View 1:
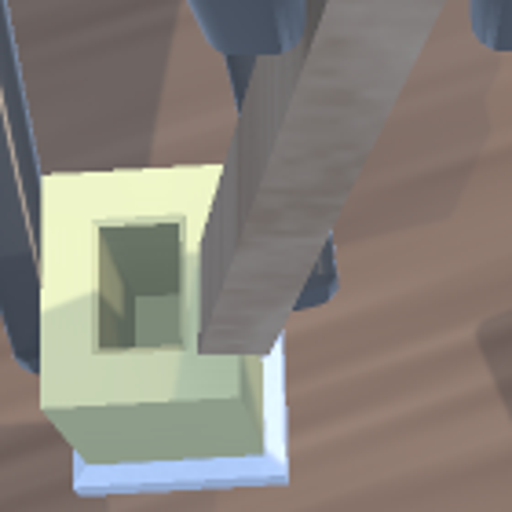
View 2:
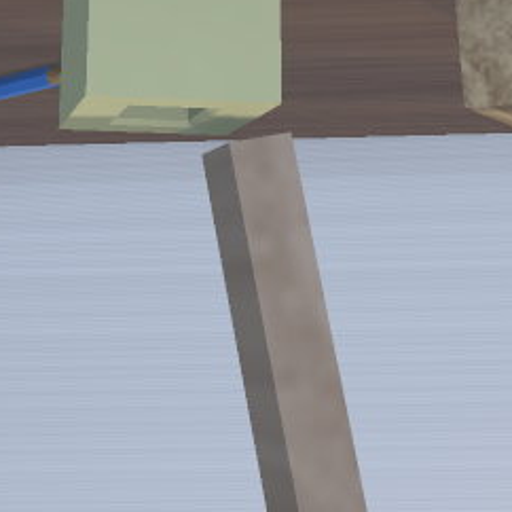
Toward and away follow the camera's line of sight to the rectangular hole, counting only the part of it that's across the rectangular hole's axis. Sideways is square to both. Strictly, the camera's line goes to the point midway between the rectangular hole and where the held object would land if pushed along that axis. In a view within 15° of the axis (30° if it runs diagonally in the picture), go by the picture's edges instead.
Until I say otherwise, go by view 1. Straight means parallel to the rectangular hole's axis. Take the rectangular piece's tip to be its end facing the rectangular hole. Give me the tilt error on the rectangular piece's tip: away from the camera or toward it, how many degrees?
Away from the camera, 5°

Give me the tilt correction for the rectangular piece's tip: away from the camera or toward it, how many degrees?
Toward the camera, 5°

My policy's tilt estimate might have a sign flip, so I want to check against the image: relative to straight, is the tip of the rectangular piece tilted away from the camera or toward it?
The tip is tilted away from the camera.

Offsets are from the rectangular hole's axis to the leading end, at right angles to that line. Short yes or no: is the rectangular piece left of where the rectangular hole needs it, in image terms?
No

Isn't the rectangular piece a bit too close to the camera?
Yes

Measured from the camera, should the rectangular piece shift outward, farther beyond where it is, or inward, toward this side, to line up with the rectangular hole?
Outward

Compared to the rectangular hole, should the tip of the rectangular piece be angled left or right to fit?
Right.

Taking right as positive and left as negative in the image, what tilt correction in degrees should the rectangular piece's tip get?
10°
